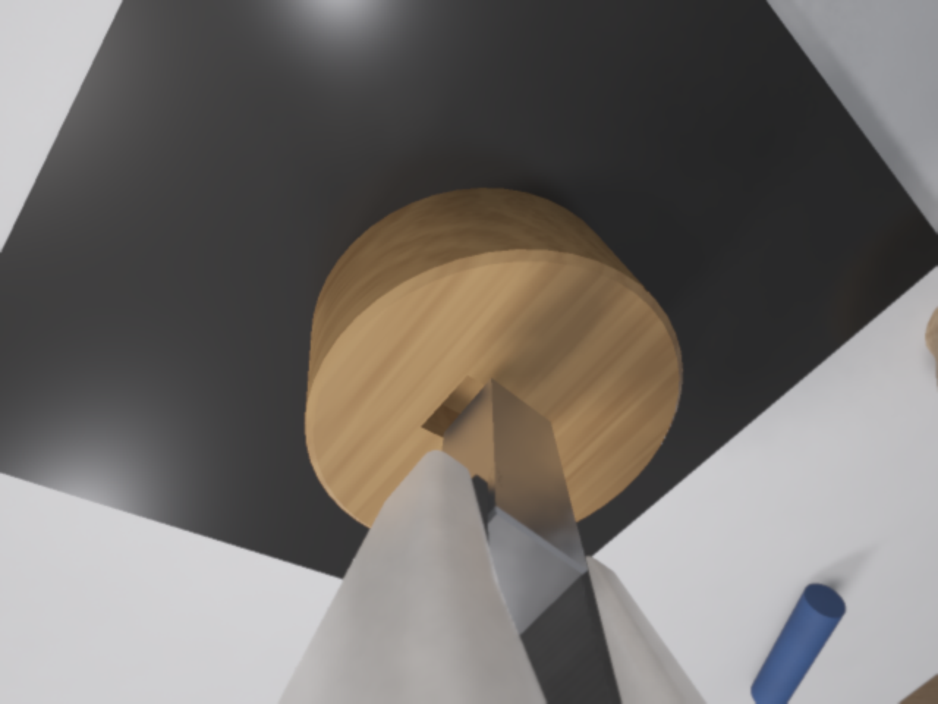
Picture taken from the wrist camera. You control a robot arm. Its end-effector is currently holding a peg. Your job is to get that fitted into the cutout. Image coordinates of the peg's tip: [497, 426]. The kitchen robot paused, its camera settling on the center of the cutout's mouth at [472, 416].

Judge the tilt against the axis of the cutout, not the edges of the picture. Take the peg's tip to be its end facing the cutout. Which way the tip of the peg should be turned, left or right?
It should be turned to the left.
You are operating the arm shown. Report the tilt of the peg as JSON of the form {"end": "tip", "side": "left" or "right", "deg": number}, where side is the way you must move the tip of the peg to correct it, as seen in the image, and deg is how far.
{"end": "tip", "side": "left", "deg": 7}
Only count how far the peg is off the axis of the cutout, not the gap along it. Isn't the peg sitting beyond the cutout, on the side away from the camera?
No
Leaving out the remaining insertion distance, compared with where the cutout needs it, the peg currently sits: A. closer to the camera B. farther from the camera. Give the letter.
A
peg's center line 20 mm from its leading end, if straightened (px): [523, 506]
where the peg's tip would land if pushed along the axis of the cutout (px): [490, 406]
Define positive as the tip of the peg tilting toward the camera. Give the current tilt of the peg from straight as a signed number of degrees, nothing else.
-18
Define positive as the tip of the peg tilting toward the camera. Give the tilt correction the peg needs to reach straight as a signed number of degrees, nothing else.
18
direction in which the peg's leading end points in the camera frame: [0.03, -0.30, 0.95]
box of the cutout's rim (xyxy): [420, 375, 523, 454]
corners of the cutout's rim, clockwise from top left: [467, 375], [523, 406], [477, 454], [420, 427]
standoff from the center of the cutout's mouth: 6.0 mm
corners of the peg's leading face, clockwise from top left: [491, 380], [546, 421], [502, 469], [448, 431]
